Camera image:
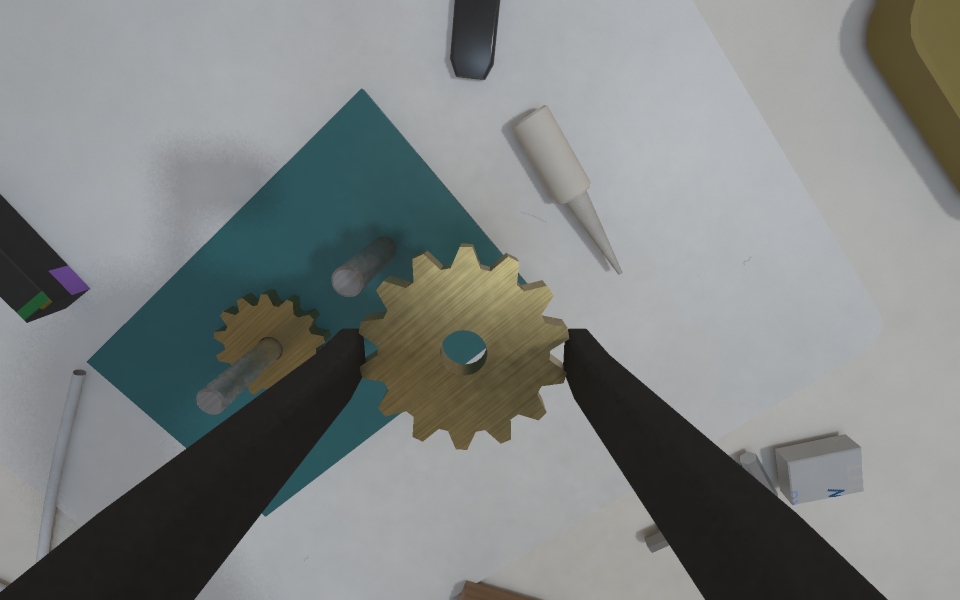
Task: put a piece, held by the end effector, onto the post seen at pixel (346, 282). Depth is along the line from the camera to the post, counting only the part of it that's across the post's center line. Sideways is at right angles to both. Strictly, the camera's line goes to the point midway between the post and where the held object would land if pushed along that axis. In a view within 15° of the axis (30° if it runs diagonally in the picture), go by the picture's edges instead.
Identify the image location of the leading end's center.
x=464, y=343
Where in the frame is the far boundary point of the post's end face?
x=340, y=293
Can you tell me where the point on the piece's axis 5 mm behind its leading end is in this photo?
x=464, y=348
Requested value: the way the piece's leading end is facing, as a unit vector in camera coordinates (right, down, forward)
[0.00, -0.21, 0.98]
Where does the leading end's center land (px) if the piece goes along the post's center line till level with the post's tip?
x=471, y=302
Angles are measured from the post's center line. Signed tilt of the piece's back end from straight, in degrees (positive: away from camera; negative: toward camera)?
-6°
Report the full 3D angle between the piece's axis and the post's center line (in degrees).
6°
